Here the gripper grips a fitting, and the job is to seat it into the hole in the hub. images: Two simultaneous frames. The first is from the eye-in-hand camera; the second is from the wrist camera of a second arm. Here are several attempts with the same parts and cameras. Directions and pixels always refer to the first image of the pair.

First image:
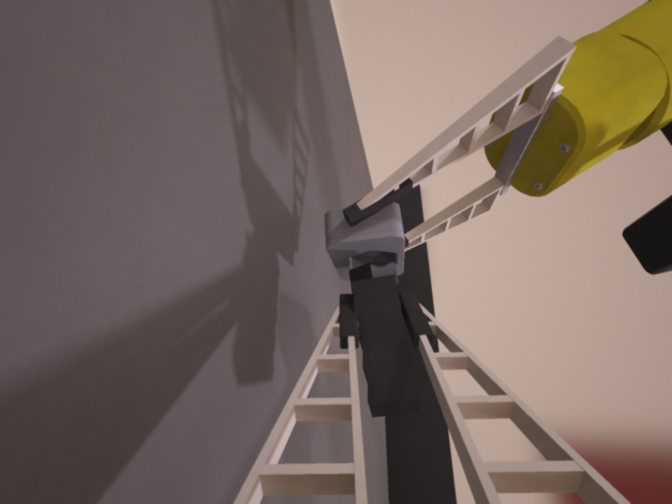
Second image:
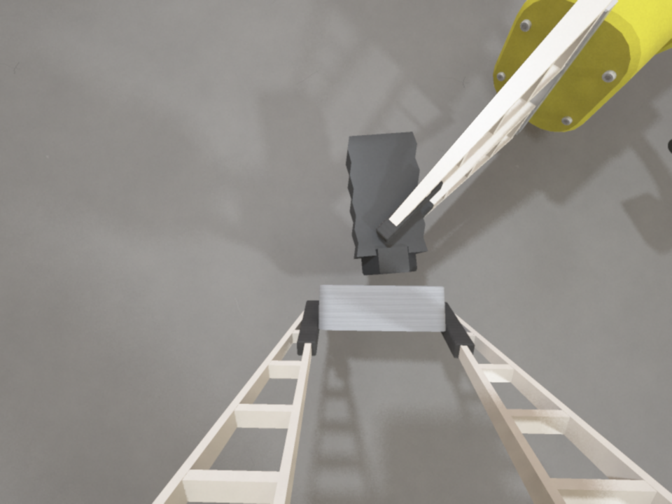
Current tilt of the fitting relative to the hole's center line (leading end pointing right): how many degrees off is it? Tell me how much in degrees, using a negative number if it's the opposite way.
-3.6
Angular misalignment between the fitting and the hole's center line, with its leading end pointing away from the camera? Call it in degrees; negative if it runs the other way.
-5.1
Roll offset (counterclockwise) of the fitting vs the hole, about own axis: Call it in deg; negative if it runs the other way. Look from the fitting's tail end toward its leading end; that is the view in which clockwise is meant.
1.9
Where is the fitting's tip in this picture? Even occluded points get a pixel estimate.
(372, 269)
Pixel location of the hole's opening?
(372, 261)

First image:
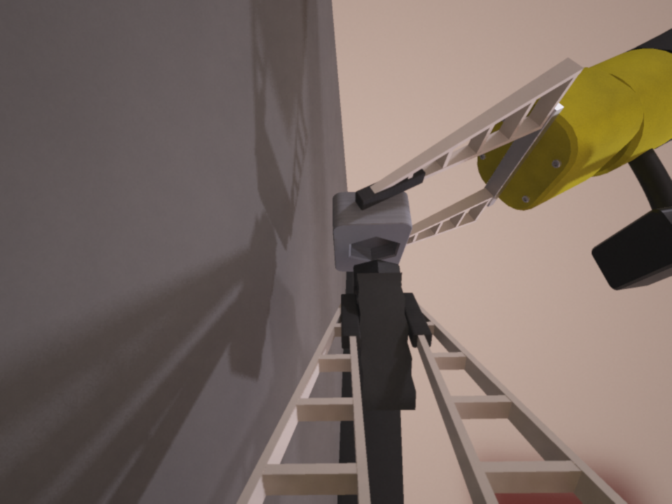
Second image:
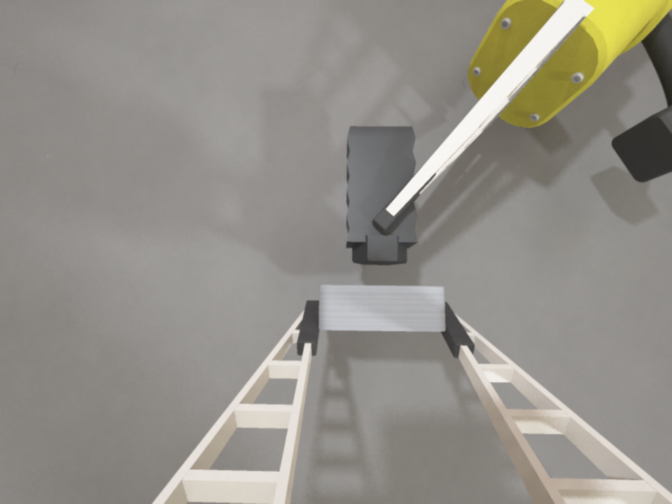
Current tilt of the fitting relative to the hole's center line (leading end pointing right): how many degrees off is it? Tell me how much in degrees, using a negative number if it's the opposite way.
0.0
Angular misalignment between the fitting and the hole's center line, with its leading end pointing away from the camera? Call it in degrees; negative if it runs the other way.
0.0
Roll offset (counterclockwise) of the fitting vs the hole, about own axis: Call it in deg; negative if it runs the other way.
0.0
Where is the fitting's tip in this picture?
(375, 269)
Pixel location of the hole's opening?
(373, 250)

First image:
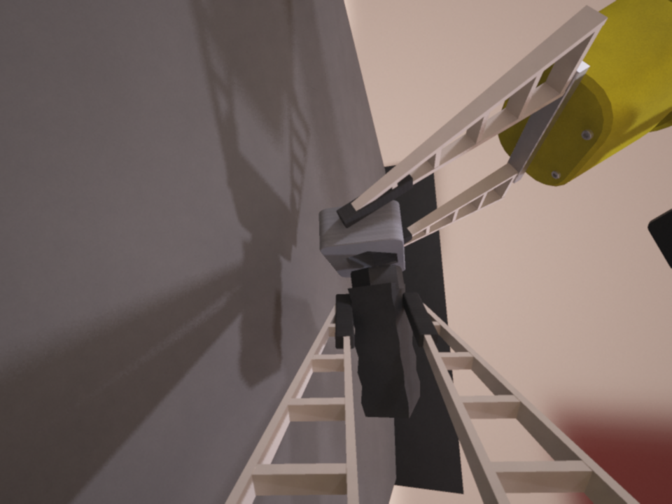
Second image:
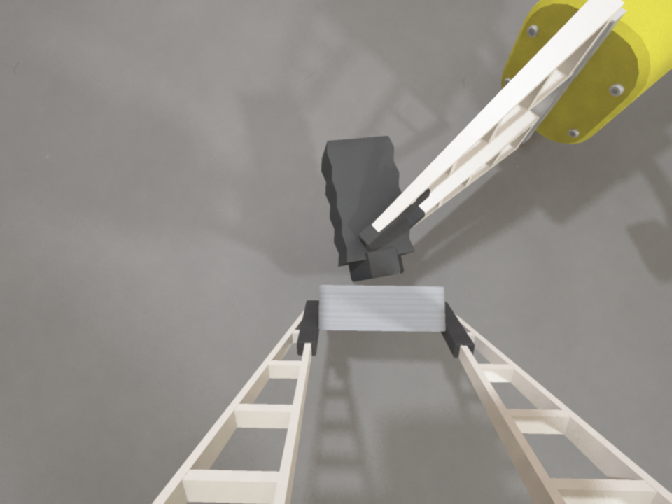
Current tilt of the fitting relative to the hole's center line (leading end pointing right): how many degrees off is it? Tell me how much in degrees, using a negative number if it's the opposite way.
-2.8
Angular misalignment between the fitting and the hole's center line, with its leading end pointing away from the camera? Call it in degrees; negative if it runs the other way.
-10.5
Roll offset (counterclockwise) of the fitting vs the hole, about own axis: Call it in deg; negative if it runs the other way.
11.6
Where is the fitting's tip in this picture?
(376, 268)
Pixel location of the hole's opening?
(371, 260)
